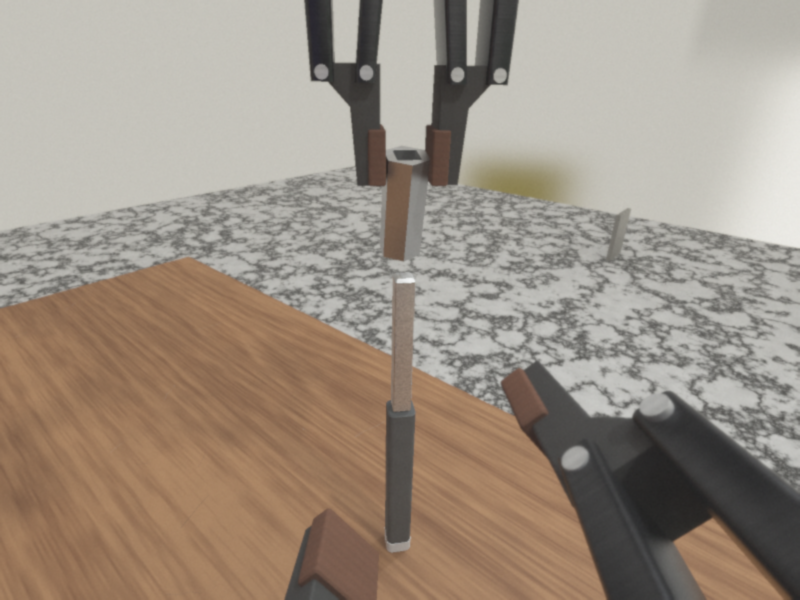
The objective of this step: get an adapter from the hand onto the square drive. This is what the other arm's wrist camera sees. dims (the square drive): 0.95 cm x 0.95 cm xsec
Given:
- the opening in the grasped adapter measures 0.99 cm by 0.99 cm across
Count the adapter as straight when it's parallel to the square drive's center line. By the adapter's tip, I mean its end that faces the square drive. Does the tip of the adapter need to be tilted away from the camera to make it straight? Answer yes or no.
no
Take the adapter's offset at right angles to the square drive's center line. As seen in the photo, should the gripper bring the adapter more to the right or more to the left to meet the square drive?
It should bring it more to the right.
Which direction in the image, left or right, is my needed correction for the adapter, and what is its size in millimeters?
Right, 2.4 mm
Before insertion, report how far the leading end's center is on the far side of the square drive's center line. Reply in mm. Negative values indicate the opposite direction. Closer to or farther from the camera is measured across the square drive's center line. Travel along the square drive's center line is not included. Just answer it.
-0.3
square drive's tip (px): (404, 275)
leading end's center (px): (399, 250)
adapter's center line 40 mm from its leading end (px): (406, 165)
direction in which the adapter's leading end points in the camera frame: [-0.07, 0.77, 0.64]
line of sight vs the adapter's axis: 56°
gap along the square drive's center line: 12.7 mm
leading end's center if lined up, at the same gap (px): (404, 249)
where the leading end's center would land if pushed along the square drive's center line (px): (398, 275)
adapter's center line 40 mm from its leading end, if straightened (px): (401, 158)
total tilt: 14°
